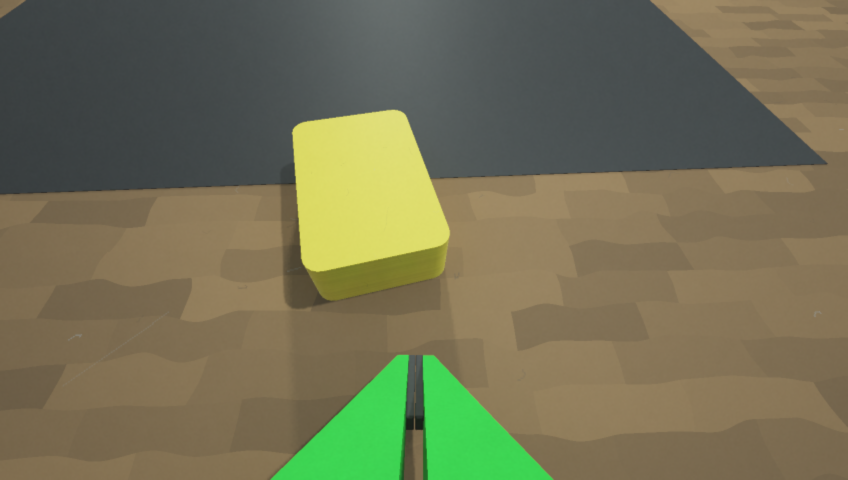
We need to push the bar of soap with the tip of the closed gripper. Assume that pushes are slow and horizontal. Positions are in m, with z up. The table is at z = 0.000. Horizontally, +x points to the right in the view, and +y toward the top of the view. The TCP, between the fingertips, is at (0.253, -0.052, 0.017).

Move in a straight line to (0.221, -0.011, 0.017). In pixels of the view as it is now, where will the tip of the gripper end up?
(336, 251)

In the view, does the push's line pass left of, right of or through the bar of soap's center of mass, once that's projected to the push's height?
Left of it

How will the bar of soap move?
It slides, and turns clockwise by about 10° (seen from above).

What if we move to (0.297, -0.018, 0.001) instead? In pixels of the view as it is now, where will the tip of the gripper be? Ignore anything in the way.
(519, 287)
